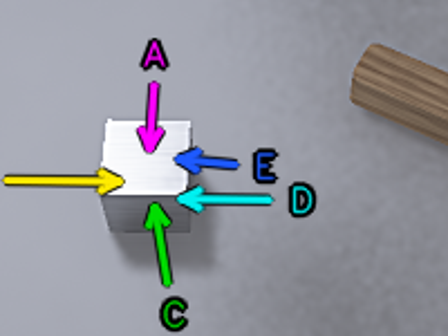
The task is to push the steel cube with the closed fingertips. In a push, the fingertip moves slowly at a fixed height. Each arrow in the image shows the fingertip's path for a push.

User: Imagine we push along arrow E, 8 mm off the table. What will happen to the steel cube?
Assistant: It slides, and turns counterclockwise by about 25° (seen from above).
